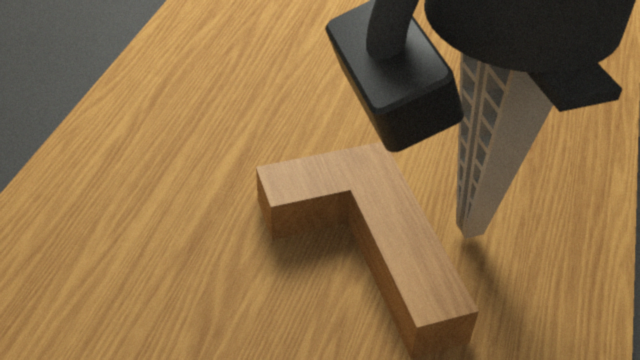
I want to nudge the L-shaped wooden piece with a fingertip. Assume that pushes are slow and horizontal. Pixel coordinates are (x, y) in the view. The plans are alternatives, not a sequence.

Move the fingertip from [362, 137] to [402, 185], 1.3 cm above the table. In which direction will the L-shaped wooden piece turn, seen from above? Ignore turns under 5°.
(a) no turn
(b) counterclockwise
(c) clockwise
c

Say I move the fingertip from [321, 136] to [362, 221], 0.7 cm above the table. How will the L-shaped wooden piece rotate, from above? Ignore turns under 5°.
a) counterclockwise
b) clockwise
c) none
c

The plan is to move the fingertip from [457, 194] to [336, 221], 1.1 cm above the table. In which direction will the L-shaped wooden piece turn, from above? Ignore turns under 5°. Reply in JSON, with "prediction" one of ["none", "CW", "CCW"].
{"prediction": "CCW"}

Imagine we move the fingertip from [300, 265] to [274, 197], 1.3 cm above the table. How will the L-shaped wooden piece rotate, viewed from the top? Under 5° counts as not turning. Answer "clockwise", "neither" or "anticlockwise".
clockwise

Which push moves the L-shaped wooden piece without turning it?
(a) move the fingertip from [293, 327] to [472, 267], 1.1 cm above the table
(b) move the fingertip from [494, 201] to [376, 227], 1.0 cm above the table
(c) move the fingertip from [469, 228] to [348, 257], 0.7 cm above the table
(b)

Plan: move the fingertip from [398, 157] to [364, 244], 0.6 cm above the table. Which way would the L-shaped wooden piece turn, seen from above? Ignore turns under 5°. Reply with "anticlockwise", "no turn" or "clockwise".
anticlockwise

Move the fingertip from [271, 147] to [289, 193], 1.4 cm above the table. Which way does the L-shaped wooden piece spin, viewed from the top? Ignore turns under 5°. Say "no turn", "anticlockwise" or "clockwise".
anticlockwise

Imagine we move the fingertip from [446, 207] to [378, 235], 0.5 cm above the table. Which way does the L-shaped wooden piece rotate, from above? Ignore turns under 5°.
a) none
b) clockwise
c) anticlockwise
a

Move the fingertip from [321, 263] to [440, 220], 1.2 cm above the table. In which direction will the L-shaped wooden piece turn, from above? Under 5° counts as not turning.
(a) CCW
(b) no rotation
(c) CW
a

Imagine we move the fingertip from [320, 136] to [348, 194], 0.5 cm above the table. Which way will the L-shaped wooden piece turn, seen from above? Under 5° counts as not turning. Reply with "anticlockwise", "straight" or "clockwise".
straight
